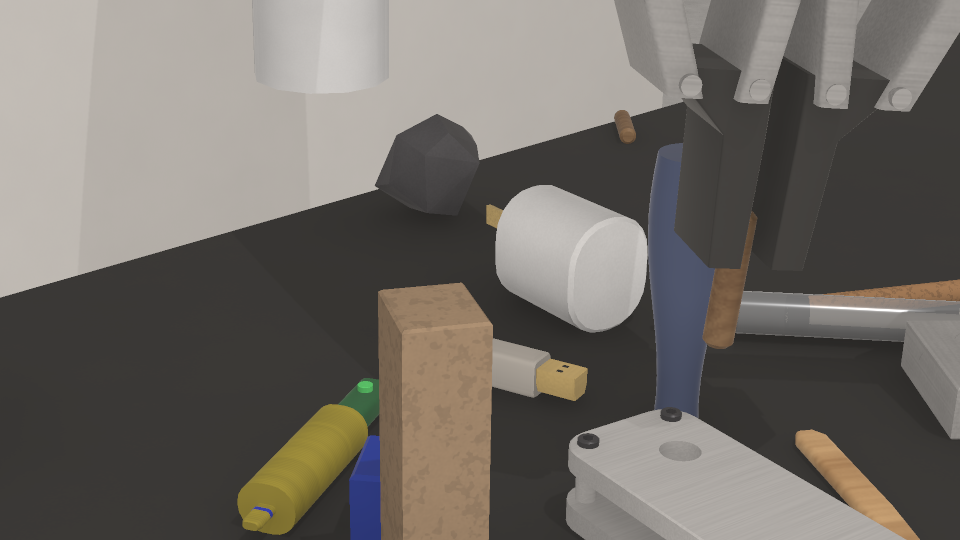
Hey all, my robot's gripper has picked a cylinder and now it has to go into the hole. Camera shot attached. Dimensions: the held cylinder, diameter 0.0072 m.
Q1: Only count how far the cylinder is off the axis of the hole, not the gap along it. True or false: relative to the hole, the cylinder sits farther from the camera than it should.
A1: True

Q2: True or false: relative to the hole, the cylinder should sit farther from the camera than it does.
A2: False

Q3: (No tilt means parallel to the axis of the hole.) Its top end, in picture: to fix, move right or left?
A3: left

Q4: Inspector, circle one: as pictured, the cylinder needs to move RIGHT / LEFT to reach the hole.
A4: Left

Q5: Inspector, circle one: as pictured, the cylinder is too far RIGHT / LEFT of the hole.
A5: Right

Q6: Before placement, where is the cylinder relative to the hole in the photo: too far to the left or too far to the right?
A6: It's too far to the right.
